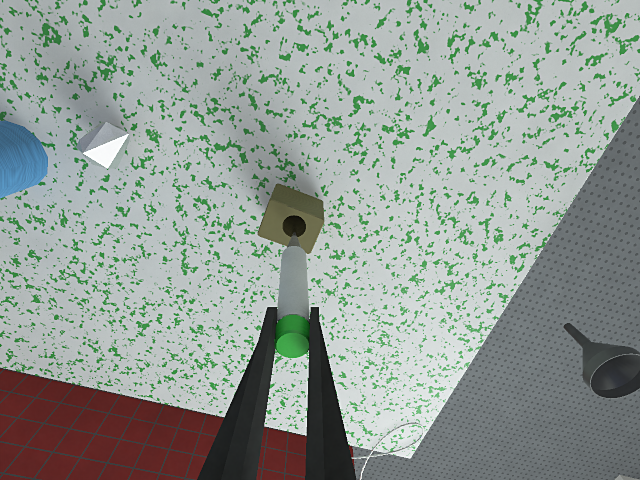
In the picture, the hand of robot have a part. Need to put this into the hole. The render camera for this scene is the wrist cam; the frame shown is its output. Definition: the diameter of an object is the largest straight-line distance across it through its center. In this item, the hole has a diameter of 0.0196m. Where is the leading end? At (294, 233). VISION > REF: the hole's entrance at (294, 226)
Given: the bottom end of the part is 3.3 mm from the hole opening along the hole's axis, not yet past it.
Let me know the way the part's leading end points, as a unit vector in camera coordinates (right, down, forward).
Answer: [-0.05, -0.43, 0.90]
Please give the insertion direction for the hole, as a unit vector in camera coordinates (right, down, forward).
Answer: [0.00, -0.40, 0.92]
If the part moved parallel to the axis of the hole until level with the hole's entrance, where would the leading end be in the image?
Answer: (294, 231)
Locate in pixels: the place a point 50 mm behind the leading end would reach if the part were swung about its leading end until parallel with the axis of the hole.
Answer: (290, 260)
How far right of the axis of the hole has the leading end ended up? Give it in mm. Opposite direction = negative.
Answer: +1.0
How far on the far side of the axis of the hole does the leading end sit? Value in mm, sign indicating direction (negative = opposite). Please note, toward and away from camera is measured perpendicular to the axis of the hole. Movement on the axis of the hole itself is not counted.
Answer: +4.5
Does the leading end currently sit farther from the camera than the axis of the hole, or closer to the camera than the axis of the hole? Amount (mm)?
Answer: farther, 4.5 mm
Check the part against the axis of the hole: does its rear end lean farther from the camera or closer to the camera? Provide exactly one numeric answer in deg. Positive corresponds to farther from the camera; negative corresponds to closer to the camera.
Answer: +1
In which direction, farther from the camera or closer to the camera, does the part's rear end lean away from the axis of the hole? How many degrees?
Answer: farther, 1°
